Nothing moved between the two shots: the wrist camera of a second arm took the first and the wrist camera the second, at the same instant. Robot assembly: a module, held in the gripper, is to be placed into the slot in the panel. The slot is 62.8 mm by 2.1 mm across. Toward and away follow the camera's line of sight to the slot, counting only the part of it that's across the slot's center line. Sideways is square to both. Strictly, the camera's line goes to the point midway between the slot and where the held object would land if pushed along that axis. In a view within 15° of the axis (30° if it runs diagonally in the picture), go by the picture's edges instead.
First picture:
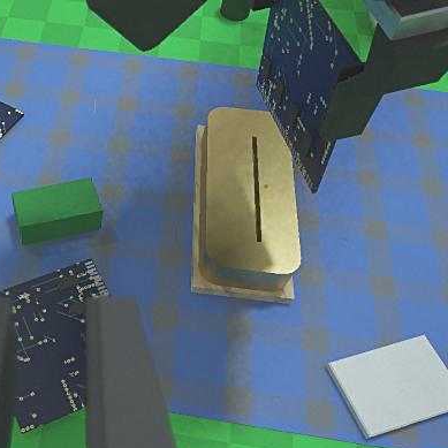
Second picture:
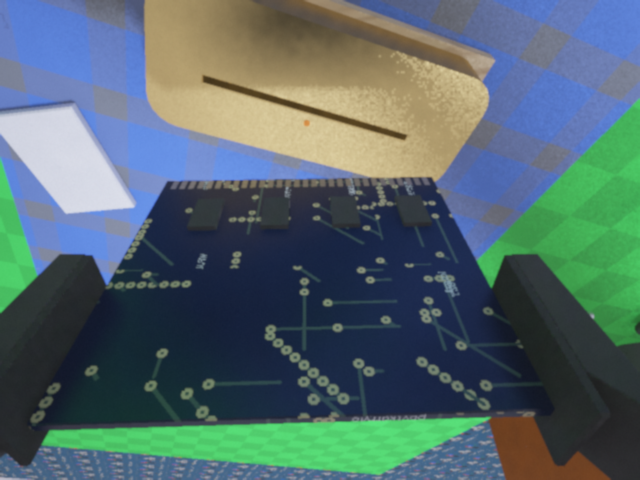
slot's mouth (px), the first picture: [256, 185]
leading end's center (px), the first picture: [283, 135]
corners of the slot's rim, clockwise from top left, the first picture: [252, 136], [256, 137], [261, 240], [257, 240]
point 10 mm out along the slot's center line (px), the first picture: [263, 170]
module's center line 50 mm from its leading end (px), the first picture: [313, 24]
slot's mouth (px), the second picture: [310, 110]
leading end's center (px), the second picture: [300, 181]
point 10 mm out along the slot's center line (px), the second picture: [310, 128]
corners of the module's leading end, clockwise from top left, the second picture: [172, 180], [427, 176], [426, 182], [173, 186]
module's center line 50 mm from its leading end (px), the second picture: [296, 366]
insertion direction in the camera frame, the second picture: [0.00, -0.73, 0.69]
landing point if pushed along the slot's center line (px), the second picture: [304, 111]
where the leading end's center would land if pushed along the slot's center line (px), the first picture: [259, 188]

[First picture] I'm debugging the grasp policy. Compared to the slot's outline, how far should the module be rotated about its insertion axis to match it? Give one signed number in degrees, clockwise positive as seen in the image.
17°

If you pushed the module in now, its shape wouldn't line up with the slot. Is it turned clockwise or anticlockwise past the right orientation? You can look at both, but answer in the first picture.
It's turned anticlockwise past it.

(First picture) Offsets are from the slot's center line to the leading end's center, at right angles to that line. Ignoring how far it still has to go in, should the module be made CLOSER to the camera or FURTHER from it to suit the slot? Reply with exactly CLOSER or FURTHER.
FURTHER

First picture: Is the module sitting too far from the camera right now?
No

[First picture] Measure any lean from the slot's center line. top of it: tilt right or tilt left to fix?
right

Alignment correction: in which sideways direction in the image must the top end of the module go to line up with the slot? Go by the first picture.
Right
